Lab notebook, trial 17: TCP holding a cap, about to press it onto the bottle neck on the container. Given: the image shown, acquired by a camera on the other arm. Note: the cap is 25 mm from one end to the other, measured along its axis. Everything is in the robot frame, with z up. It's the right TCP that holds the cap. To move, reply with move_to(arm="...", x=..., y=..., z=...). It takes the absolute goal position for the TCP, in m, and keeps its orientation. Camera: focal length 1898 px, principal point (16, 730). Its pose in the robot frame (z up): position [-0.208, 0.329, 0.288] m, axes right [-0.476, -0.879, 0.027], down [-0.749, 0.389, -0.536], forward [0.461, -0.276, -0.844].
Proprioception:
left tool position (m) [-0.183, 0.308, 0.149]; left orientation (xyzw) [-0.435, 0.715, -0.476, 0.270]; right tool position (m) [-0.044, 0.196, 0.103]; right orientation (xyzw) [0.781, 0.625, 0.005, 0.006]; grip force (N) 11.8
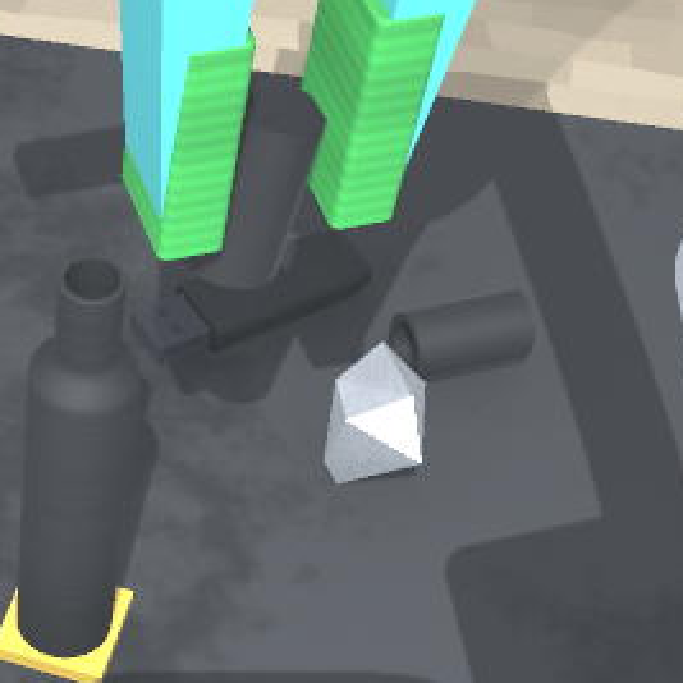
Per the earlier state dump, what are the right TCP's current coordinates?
[-0.044, 0.196, 0.103]
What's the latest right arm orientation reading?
[0.781, 0.625, 0.005, 0.006]
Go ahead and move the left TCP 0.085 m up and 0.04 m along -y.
move_to(arm="left", x=-0.183, y=0.268, z=0.234)
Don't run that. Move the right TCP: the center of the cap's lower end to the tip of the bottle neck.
move_to(arm="right", x=-0.036, y=0.214, z=0.100)
